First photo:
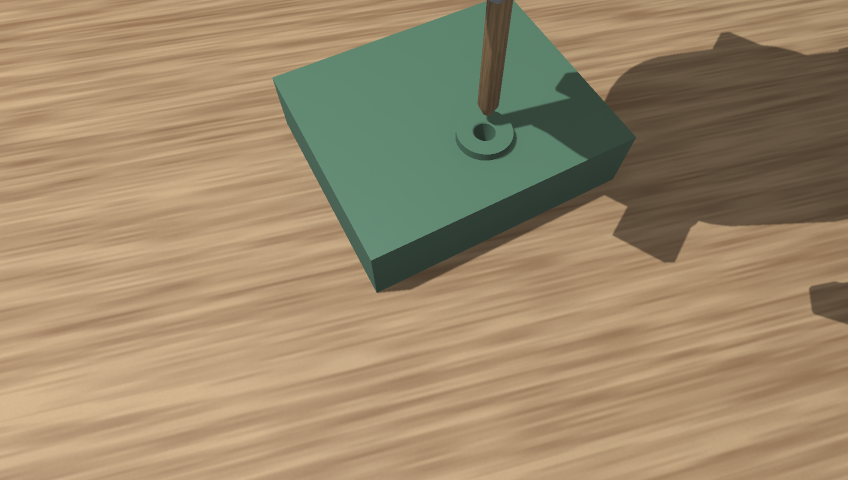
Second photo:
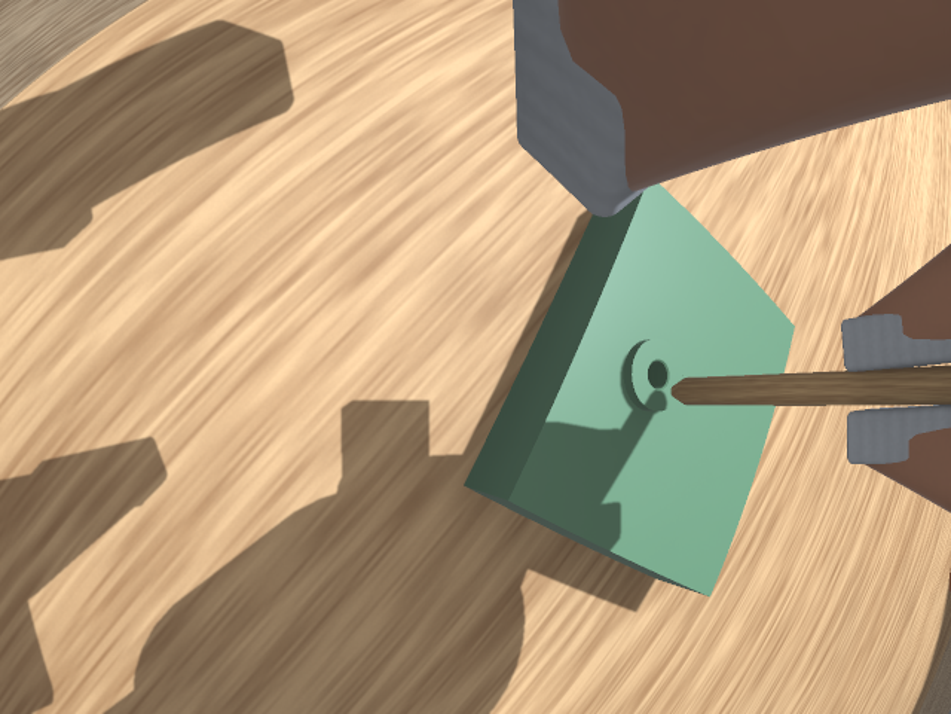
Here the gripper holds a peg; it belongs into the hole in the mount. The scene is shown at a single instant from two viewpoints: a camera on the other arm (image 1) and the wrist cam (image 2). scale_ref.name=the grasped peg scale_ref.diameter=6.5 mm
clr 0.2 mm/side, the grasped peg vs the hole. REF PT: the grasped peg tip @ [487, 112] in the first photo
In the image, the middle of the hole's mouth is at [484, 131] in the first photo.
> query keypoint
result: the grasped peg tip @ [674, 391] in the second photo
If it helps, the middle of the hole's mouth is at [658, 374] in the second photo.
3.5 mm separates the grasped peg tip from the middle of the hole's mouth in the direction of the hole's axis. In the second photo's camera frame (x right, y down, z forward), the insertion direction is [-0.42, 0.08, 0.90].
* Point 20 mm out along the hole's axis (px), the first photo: [492, 84]
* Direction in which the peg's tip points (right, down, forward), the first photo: [0.01, 0.51, 0.86]
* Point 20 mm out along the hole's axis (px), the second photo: [721, 369]
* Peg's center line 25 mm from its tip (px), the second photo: [761, 390]
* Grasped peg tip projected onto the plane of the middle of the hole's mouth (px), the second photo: [664, 391]
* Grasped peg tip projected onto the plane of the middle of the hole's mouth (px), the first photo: [485, 119]
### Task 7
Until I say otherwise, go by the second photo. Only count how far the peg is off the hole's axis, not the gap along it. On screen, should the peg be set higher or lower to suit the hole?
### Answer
higher
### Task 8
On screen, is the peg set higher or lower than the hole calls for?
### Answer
lower
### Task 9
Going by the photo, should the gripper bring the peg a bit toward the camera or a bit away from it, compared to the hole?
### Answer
A bit toward the camera, 1.8 mm.
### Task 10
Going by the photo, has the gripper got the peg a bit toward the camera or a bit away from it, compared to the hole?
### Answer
A bit away from the camera, 1.8 mm.
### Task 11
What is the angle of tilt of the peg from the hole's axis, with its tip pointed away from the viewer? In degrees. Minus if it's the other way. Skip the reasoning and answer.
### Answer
-3
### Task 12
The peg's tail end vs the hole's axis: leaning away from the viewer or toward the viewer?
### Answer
Away
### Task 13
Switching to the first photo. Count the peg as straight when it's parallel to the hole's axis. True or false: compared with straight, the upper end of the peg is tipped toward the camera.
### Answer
False
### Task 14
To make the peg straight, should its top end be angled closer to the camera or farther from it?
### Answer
It should be angled closer to the camera.
